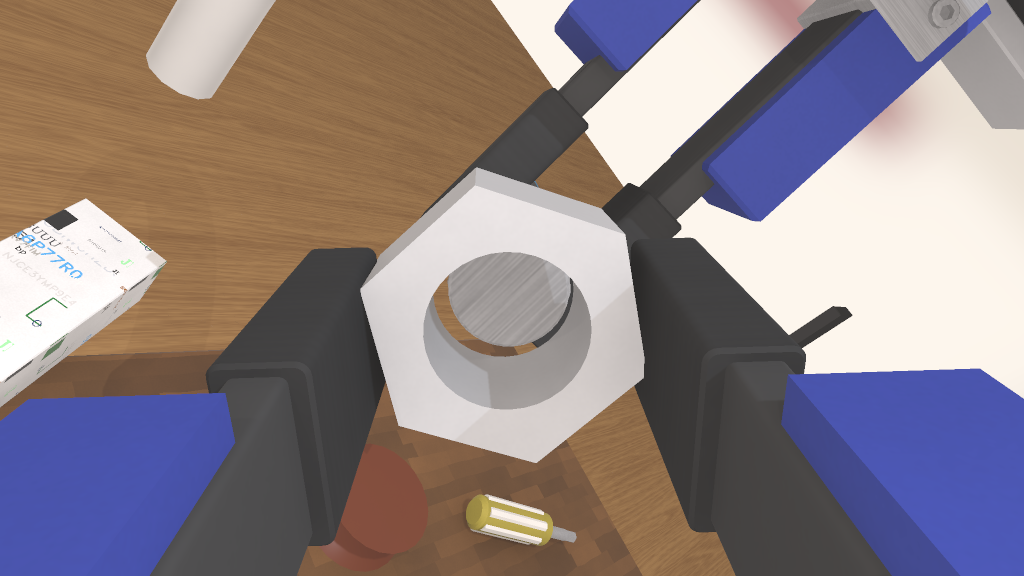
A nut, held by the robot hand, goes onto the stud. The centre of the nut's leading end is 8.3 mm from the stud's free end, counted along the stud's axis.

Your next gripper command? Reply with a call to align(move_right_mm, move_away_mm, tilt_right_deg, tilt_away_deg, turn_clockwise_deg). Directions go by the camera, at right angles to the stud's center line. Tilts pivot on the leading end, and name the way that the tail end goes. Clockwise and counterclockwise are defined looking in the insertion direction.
align(1.0, 2.0, -2, -2, 0)
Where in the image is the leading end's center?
(503, 291)
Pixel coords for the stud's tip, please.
(509, 290)
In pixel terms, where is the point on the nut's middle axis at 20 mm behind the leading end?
(507, 332)
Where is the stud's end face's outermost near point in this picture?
(507, 233)
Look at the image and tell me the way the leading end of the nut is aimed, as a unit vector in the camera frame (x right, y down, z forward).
[-0.04, -0.30, 0.95]
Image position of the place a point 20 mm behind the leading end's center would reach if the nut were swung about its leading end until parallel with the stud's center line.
(503, 328)
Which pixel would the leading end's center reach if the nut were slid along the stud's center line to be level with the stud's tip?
(503, 279)
